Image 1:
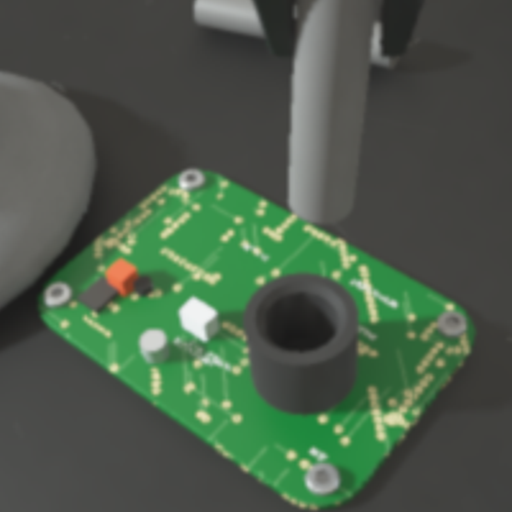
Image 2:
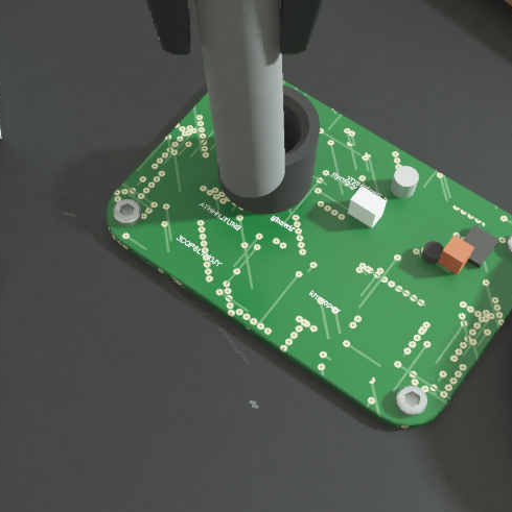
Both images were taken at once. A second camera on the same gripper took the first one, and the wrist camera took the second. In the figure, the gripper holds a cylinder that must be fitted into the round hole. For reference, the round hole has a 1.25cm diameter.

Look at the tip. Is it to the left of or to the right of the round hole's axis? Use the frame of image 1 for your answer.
right

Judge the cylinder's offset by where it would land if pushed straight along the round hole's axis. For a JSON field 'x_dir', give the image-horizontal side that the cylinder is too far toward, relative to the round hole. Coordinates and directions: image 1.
right

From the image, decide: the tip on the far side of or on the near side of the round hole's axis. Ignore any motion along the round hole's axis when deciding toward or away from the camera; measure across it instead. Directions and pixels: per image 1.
far side

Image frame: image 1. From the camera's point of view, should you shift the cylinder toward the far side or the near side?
The near side

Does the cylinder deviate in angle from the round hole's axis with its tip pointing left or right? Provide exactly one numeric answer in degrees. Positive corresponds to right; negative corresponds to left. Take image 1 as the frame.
-4
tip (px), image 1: (321, 200)
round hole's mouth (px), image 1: (301, 316)
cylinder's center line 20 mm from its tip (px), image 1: (328, 107)
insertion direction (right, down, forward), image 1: [0.00, 0.57, 0.82]
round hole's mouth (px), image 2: (268, 124)
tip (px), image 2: (252, 170)
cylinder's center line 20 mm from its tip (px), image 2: (245, 88)
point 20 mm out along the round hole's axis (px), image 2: (272, 46)
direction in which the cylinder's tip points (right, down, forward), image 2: [0.07, 0.37, 0.93]
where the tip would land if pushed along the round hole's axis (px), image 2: (251, 203)
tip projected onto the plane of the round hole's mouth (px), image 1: (321, 241)

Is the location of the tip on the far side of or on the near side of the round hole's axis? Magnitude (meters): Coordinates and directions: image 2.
0.0169 m to the near side

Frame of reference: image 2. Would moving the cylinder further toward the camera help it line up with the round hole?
No
